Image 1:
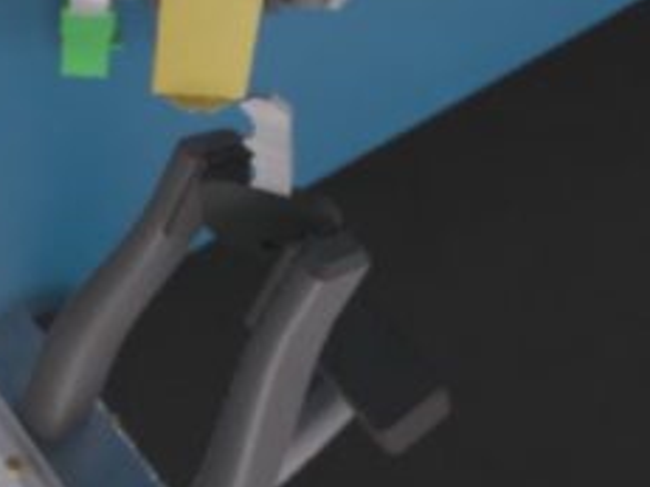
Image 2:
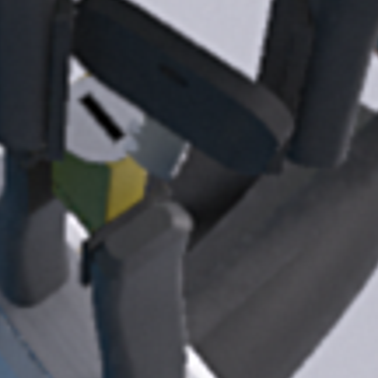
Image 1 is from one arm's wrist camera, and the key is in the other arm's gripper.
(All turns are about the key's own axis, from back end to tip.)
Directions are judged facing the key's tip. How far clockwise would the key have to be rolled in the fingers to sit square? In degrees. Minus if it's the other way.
31
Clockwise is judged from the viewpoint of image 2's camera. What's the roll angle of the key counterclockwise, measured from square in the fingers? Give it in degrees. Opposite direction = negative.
-31
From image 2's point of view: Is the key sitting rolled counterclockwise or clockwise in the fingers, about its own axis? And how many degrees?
31 degrees clockwise
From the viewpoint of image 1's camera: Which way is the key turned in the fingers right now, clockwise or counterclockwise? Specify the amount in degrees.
31 degrees counterclockwise
